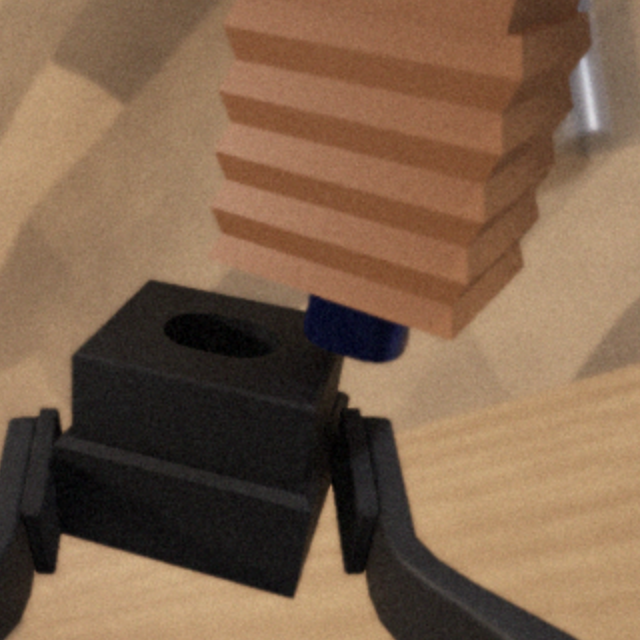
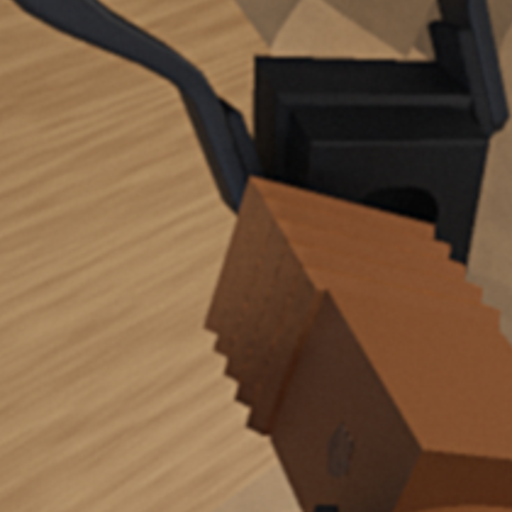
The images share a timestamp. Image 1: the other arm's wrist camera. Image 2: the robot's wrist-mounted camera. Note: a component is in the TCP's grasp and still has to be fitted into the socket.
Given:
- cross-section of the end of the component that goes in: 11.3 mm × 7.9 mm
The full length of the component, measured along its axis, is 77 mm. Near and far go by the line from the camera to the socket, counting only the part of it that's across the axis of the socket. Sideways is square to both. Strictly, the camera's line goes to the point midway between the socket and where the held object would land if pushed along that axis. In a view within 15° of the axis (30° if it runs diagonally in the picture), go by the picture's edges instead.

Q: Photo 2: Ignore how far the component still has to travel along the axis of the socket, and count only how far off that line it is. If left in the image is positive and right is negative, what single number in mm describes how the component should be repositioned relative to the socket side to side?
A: -12.9 mm
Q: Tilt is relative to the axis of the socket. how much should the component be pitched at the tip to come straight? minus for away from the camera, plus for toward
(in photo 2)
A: +2°
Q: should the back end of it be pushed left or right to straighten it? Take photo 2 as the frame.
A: left
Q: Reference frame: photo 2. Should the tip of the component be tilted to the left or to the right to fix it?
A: The tip should be tilted to the right.
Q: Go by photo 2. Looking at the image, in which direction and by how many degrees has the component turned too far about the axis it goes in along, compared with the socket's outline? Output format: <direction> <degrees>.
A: clockwise 17
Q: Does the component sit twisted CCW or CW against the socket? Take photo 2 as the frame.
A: It sits twisted 17° CW.
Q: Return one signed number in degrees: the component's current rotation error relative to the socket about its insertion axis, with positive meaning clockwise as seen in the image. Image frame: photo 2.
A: 17
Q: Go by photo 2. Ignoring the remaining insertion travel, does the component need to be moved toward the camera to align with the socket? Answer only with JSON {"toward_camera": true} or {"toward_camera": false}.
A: {"toward_camera": false}
